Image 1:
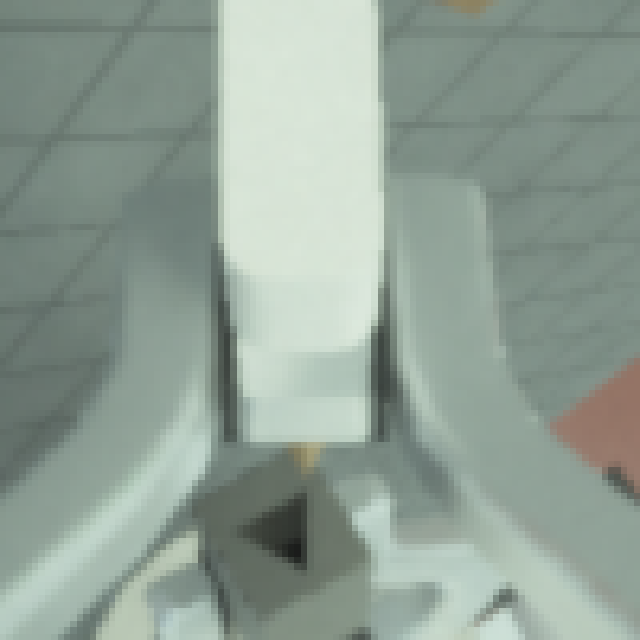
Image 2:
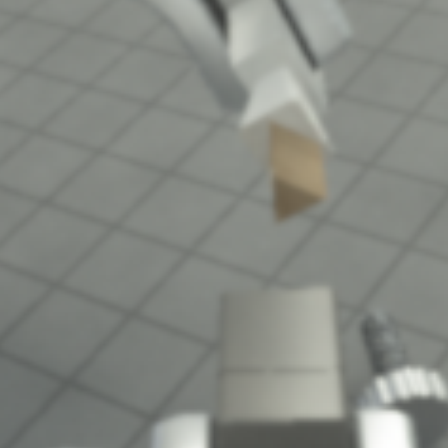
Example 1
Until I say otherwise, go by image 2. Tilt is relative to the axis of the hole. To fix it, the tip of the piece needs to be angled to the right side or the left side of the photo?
It needs to be angled to the left side.
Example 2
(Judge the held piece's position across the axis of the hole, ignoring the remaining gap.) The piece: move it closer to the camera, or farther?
Farther
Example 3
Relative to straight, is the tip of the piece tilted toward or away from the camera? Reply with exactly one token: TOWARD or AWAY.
AWAY
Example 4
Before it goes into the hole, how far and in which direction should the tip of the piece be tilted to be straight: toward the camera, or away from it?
5° toward the camera
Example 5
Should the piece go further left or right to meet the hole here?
left
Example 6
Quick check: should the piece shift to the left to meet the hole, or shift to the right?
It should shift to the left.
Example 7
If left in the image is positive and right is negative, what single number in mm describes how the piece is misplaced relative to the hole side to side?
-2.5 mm
